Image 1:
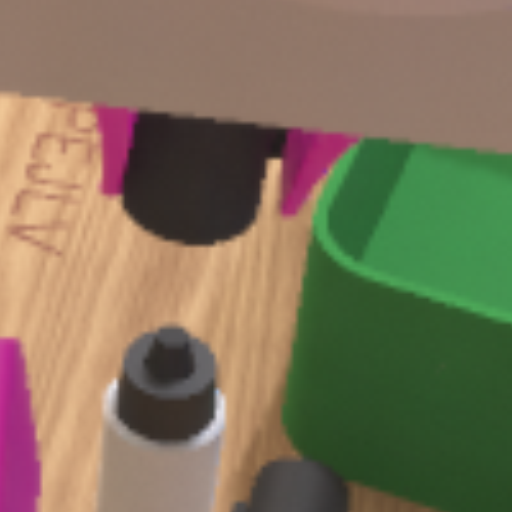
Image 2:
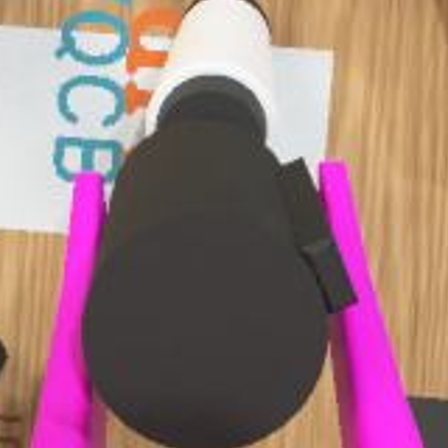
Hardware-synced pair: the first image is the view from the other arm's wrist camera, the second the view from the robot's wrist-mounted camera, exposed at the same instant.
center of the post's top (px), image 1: (173, 335)
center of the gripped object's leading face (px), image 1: (189, 199)
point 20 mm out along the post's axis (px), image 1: (185, 225)
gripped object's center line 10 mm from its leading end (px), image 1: (199, 139)
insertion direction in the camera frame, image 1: [-0.10, 0.79, 0.60]
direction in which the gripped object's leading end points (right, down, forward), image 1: [-0.14, 0.79, 0.60]
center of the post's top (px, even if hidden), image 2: (208, 152)
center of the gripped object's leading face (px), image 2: (201, 207)
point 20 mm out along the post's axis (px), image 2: (202, 195)
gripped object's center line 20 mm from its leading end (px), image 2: (203, 267)
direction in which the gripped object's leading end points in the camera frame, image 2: [0.01, -0.10, 0.99]
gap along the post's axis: 0.0247 m
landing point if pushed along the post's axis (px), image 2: (209, 152)
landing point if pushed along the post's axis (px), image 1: (173, 335)
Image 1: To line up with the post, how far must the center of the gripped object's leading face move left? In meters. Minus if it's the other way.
+0.0001
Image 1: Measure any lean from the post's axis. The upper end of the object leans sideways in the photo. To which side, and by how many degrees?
Right, 2°
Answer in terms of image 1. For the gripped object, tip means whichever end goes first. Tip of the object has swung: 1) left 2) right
1
